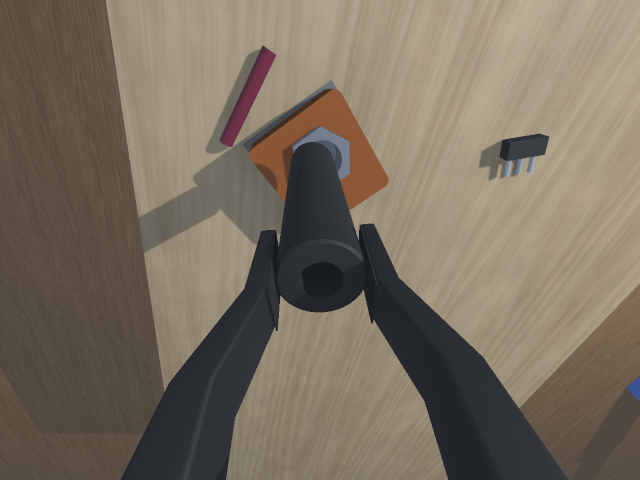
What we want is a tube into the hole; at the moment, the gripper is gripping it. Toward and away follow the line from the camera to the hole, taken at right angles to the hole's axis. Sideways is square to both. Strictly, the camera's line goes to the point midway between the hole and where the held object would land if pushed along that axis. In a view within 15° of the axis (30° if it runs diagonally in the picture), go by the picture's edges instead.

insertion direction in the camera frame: [-0.17, -0.46, 0.87]
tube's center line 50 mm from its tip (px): [314, 189]
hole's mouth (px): [322, 160]

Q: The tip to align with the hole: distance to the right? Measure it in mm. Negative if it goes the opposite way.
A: 8.1

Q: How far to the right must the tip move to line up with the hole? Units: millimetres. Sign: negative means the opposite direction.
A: 8.1
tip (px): [312, 164]

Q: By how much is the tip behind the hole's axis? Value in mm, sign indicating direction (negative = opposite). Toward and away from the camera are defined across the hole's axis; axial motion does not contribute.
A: -9.2

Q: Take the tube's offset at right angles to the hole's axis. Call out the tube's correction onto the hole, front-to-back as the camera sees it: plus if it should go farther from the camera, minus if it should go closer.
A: +9.2 mm
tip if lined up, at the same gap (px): [327, 168]

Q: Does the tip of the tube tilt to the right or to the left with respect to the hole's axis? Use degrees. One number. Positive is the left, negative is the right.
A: -6

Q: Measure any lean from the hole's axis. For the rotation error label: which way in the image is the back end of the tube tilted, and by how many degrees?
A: Left, 6°
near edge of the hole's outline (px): [312, 143]
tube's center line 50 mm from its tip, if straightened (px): [322, 185]

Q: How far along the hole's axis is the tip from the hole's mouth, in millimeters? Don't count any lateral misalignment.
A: Can't tell exactly from this far: about 21 to 47 mm. A closer look would settle it.
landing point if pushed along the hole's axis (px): [308, 156]
